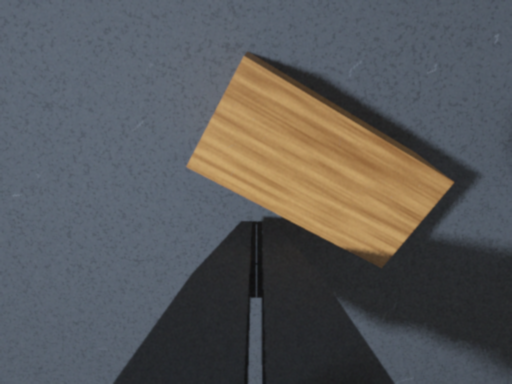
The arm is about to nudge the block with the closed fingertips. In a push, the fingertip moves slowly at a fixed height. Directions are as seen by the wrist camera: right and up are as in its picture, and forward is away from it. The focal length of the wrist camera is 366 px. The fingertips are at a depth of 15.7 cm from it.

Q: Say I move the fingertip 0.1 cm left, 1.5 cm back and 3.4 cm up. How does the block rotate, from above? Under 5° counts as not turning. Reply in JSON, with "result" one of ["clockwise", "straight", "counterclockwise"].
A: {"result": "clockwise"}
